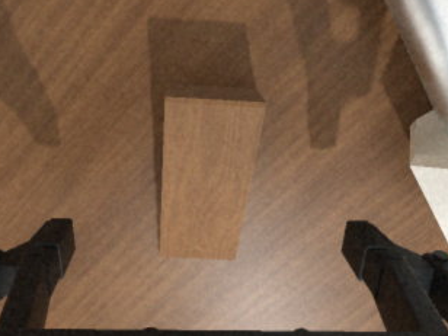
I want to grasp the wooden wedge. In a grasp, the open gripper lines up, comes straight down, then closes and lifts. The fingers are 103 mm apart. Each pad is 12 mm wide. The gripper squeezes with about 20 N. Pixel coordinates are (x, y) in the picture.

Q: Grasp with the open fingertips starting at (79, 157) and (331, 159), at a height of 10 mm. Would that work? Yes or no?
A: Yes
